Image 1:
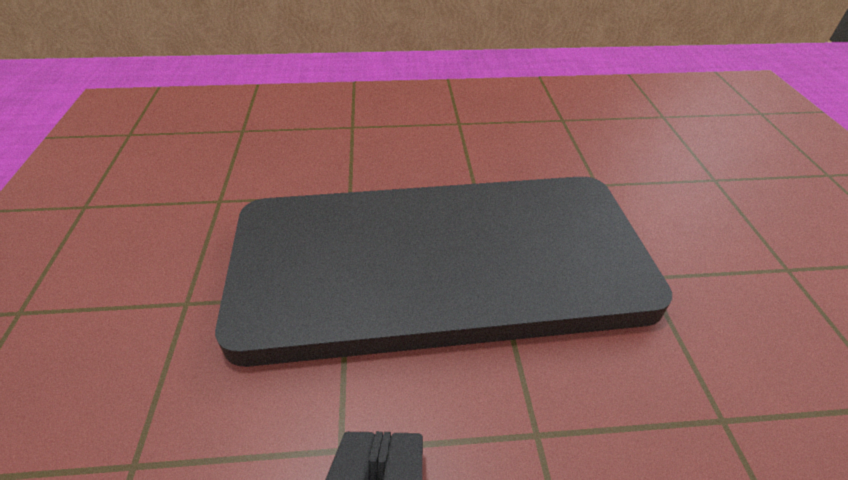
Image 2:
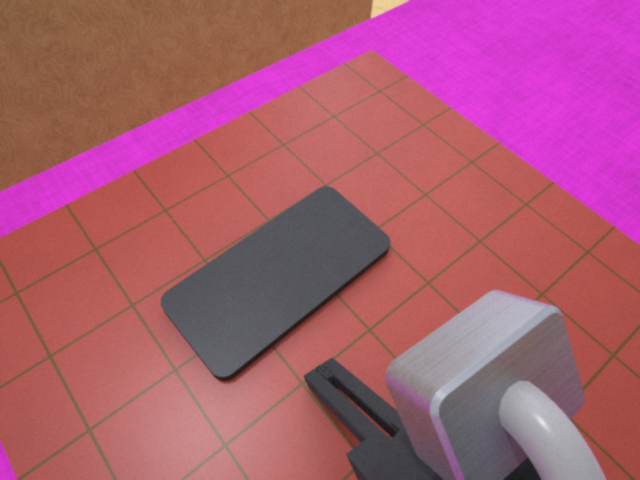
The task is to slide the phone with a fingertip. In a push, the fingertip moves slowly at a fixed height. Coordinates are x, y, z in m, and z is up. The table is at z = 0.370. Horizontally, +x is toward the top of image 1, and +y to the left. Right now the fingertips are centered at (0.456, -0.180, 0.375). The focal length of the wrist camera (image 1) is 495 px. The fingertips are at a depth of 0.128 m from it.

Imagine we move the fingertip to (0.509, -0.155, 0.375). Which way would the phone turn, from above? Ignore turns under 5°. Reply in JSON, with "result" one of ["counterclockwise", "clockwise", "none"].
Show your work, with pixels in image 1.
The push goes from (383, 450) to (318, 290).
In image 1, it goes mostly up.
The center of mass is at (440, 256).
The push's line passes left of the center of mass.
Pushing up, left of the center of mass, turns it clockwise.
Answer: {"result": "clockwise"}
